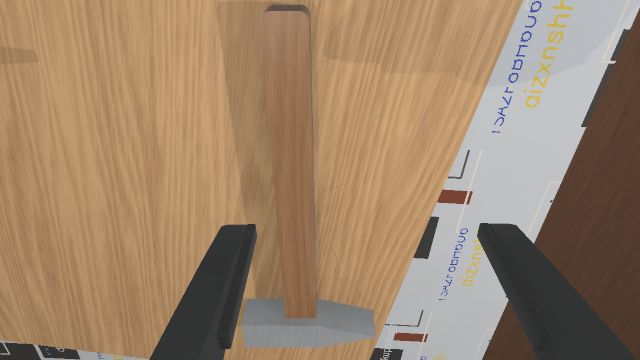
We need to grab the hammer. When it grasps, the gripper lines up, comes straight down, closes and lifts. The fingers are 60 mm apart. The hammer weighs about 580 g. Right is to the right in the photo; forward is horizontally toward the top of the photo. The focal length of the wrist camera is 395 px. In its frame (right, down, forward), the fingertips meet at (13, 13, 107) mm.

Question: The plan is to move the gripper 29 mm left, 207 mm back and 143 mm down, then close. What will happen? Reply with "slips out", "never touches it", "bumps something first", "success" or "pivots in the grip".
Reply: bumps something first
